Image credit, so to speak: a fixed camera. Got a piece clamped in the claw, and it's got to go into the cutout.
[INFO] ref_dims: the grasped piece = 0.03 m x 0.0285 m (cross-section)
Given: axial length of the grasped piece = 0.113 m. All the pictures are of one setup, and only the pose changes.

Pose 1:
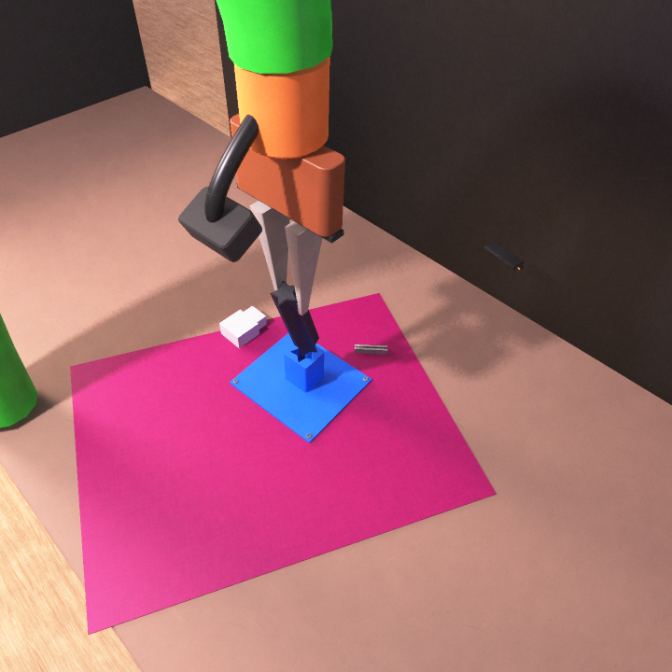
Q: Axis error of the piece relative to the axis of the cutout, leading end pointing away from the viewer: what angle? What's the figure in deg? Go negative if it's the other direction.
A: 12
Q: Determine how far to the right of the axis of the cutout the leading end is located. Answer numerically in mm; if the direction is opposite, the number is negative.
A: 4.8

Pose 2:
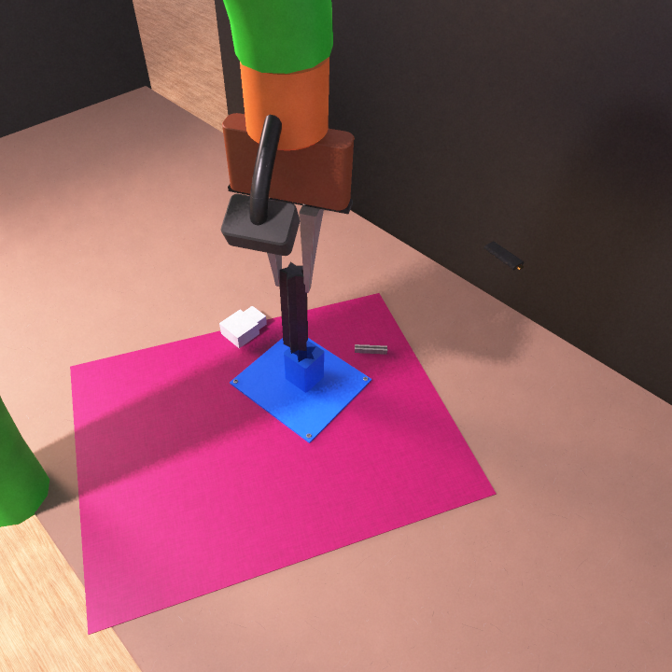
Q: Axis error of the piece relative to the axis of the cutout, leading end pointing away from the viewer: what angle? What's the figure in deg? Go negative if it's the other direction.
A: -3
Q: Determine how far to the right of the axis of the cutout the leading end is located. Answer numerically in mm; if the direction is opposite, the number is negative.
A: -8.4

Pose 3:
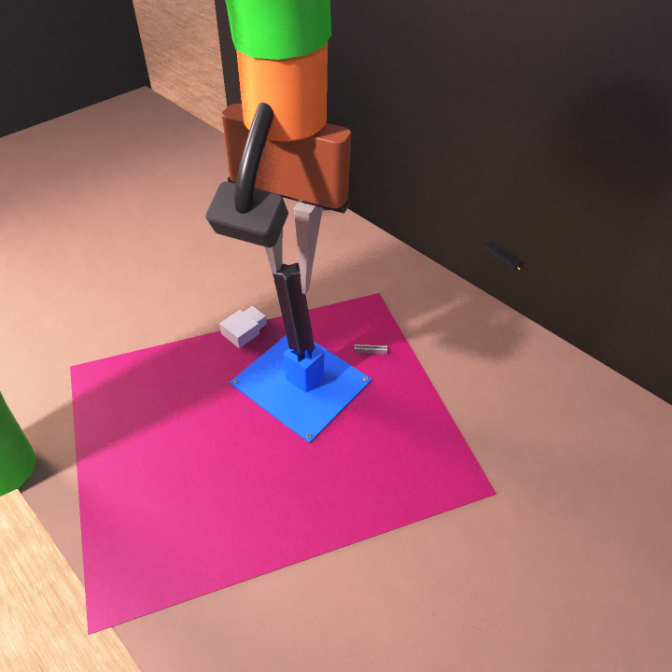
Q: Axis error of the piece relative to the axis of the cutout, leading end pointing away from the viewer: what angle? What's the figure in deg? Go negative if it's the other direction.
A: -4
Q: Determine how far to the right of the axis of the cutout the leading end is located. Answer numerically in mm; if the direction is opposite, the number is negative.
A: -1.2

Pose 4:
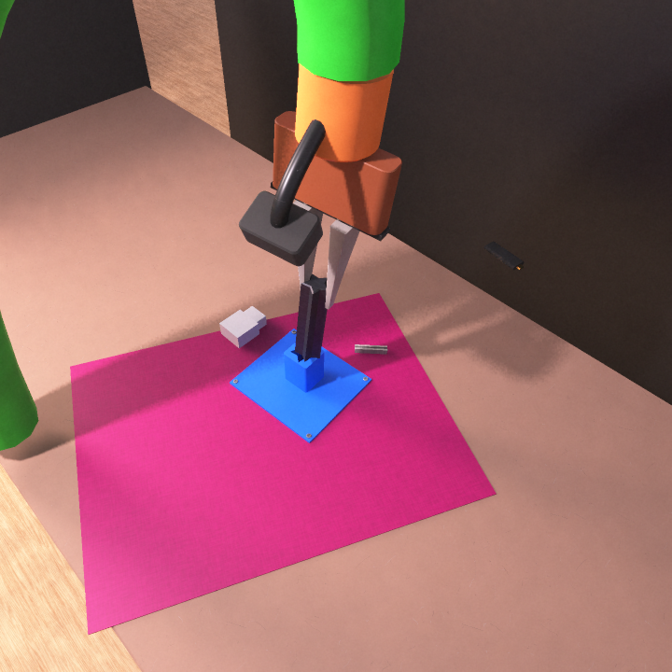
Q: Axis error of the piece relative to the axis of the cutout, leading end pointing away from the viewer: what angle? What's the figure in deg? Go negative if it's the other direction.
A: 2
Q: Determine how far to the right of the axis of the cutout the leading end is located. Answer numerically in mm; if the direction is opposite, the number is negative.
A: 5.1

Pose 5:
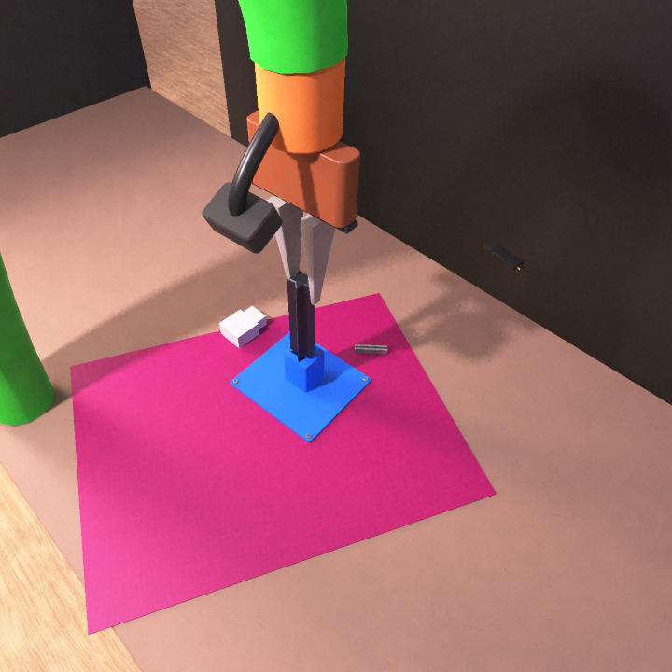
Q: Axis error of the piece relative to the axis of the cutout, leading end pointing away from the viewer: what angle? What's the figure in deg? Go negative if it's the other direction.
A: 0
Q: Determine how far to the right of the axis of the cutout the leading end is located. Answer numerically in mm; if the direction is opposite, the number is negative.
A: 0.0

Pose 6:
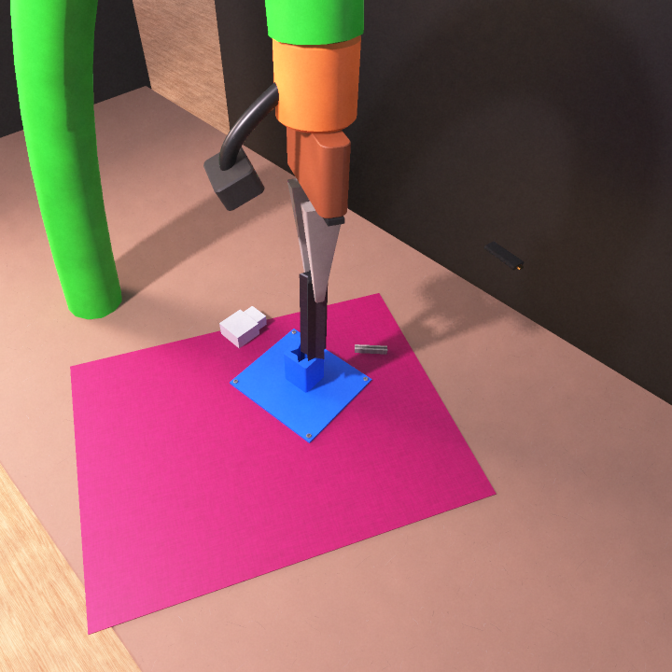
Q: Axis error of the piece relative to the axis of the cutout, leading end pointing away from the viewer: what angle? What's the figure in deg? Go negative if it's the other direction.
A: -5
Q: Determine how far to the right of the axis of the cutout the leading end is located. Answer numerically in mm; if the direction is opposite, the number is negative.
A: 11.8

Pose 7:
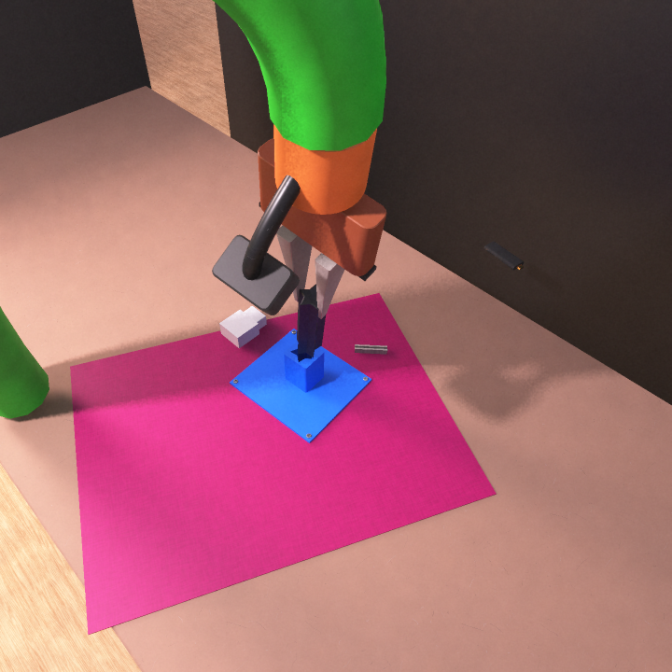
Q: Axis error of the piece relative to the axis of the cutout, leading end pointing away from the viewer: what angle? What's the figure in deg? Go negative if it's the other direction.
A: 15
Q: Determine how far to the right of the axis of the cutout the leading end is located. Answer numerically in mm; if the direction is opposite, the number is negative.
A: 5.0

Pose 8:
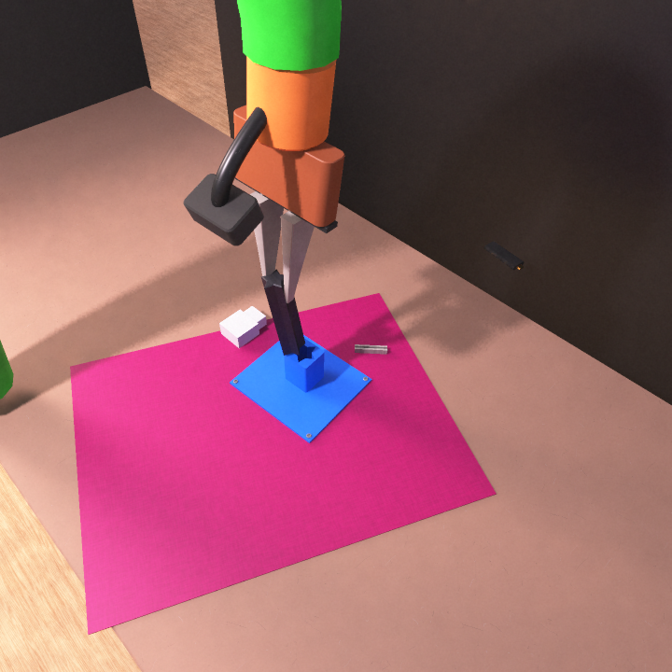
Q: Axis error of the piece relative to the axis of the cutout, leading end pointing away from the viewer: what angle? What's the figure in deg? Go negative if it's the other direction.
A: 1
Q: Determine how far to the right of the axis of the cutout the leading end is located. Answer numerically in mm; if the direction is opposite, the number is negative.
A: -12.9
